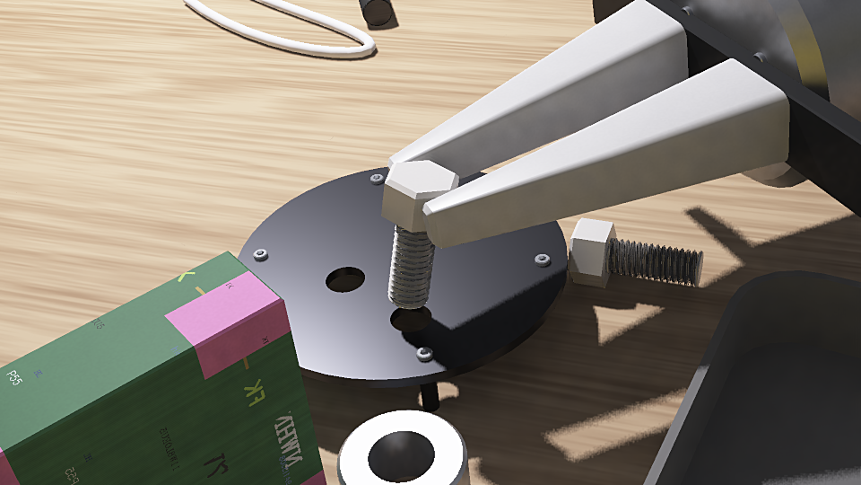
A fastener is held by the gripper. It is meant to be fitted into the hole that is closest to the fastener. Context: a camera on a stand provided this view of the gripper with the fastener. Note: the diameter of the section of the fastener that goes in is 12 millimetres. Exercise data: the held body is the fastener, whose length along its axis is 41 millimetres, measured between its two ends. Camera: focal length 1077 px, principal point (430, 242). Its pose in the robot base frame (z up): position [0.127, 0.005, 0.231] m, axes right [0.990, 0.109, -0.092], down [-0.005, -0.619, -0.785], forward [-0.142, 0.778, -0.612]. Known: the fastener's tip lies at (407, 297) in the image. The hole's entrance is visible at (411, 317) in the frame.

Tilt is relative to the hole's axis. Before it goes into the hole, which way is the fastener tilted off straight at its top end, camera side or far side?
Far side
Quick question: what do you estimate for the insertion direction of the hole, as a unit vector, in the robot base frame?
[0.00, 0.00, -1.00]
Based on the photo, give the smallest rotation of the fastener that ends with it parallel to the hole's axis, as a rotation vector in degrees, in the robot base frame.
[6, -11, 0]
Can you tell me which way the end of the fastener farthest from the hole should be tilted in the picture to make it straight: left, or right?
Left
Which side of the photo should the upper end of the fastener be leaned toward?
The left.
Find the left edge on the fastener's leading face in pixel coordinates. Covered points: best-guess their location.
(388, 297)
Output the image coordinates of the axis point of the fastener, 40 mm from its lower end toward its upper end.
(422, 177)
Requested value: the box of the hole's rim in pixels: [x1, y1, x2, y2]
[390, 303, 431, 332]
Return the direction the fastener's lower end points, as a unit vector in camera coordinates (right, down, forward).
[-0.11, 0.84, 0.54]
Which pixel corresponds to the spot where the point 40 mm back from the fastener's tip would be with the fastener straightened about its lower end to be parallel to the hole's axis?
(392, 184)
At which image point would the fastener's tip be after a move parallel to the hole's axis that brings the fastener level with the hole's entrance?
(410, 317)
